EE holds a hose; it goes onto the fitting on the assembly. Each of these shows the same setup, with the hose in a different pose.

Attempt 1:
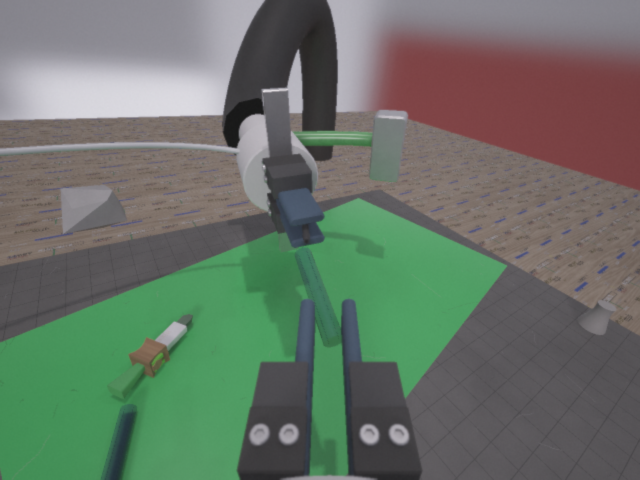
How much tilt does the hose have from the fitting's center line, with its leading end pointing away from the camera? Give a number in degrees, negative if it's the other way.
-8
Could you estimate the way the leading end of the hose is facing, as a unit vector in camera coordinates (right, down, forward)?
[-0.30, -0.67, 0.68]
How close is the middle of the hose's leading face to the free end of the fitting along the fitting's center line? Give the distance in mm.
10.5 mm

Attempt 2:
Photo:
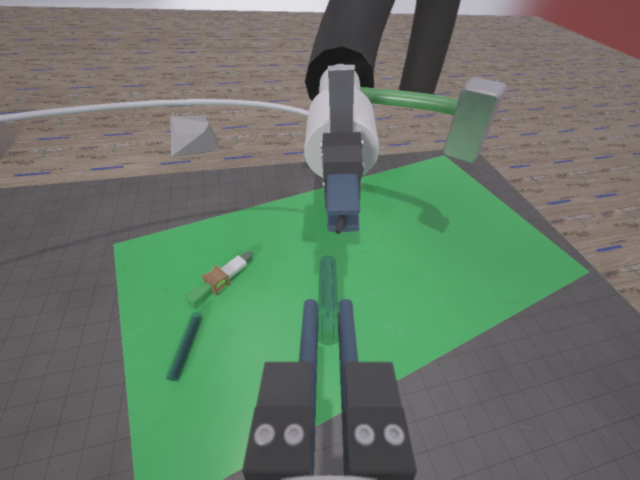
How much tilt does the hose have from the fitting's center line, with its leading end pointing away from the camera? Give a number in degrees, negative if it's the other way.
+21
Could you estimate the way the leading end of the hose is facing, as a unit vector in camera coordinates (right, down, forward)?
[0.01, -0.53, 0.85]
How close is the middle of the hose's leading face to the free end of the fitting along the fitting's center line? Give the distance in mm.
25.3 mm

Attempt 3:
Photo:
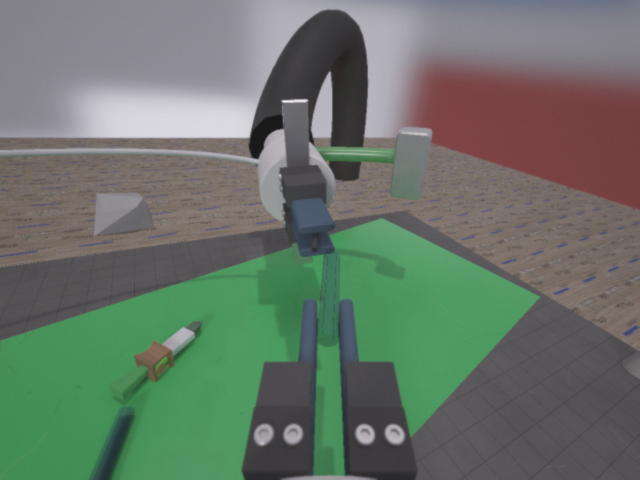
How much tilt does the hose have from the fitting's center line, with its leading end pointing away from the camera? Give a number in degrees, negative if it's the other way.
-6
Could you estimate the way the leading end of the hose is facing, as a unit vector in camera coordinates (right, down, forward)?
[0.05, -0.61, 0.79]
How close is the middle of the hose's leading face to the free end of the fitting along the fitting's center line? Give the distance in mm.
0.6 mm

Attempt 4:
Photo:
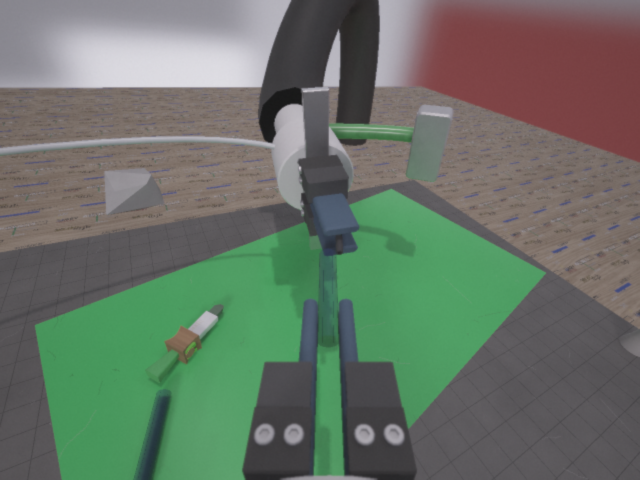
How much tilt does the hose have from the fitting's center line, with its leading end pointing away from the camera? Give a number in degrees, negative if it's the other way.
0
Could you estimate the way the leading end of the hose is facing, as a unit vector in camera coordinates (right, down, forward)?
[0.00, -0.65, 0.76]
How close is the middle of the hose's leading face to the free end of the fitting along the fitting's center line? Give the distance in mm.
2.5 mm

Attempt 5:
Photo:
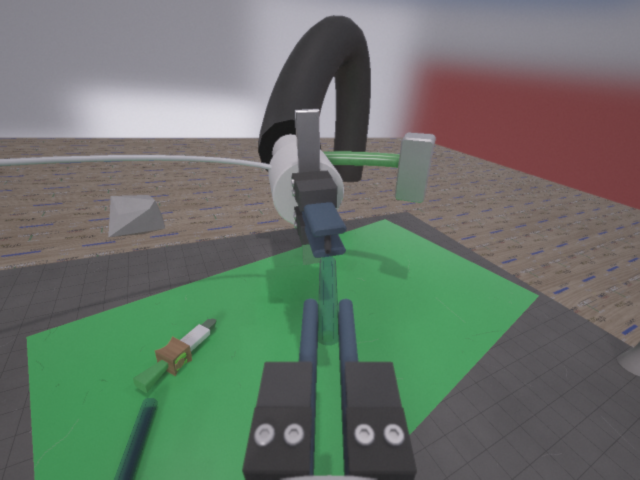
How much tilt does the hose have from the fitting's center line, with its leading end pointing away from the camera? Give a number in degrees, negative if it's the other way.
0
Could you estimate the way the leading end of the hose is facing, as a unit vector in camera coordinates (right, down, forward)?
[0.01, -0.53, 0.85]
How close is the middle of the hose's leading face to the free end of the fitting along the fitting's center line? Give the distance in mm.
10.3 mm

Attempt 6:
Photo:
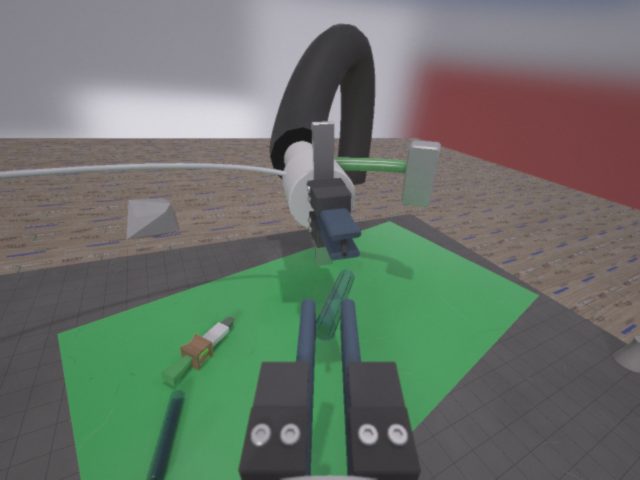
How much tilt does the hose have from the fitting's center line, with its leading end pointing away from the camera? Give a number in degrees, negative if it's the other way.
+15
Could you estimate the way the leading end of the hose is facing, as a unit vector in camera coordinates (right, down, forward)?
[0.25, -0.31, 0.92]
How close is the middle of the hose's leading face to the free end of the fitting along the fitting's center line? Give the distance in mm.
24.4 mm

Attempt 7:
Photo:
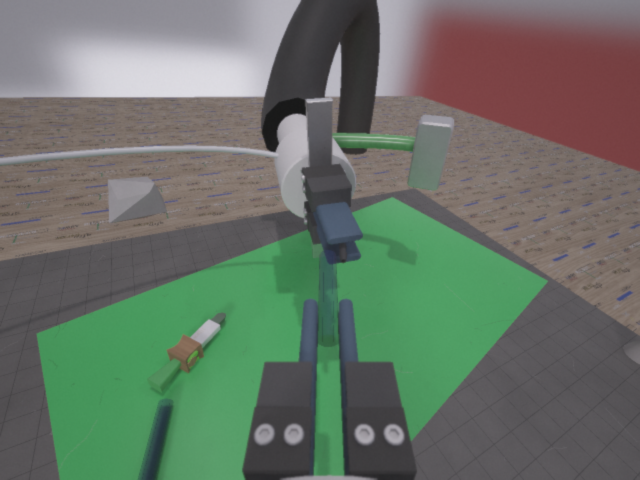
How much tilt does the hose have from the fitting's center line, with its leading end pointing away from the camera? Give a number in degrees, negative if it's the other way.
0
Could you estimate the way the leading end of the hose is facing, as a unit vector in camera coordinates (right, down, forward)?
[0.00, -0.63, 0.78]
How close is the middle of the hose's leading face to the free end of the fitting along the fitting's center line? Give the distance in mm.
0.1 mm

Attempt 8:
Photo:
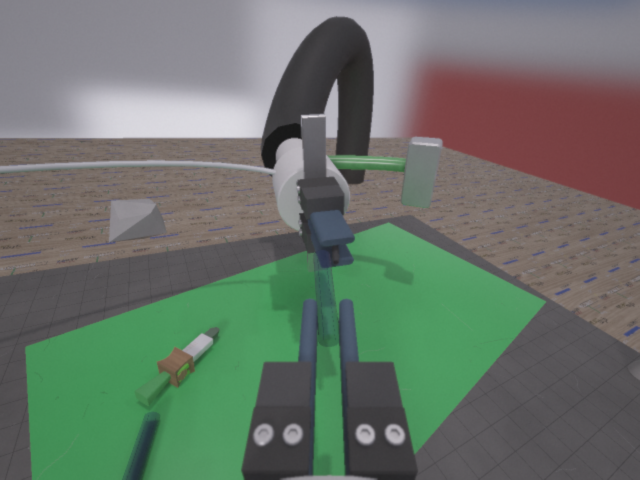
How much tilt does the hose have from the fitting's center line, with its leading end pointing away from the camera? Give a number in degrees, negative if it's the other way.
-7
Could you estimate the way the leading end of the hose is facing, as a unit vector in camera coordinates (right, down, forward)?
[-0.07, -0.62, 0.78]
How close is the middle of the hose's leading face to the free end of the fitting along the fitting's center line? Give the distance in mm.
2.8 mm
